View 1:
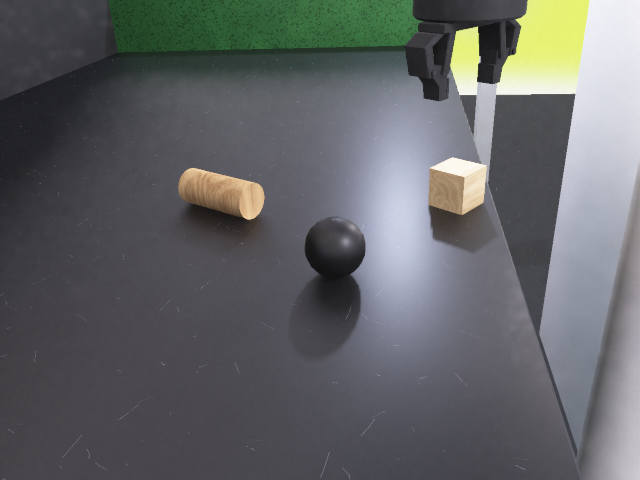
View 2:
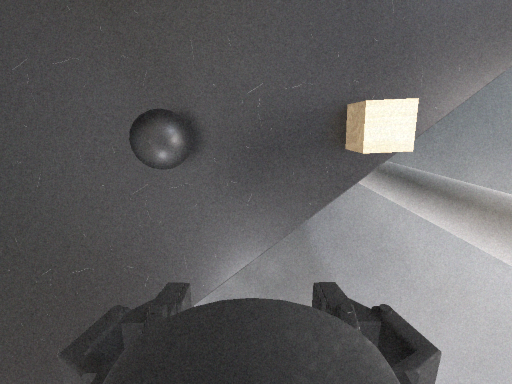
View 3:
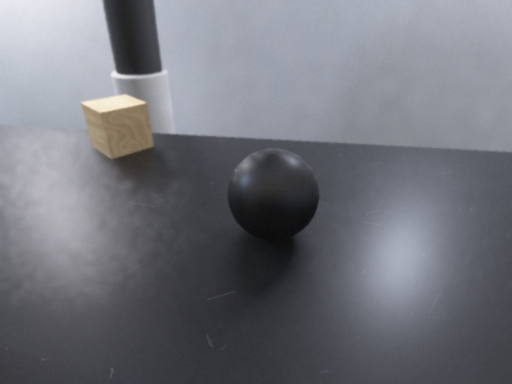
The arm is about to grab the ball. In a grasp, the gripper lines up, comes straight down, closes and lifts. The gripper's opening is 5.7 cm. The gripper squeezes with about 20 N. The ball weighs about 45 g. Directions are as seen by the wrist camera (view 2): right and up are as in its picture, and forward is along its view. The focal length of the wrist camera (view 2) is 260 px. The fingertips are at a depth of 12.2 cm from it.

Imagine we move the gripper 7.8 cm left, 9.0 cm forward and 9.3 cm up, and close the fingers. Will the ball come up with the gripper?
No.
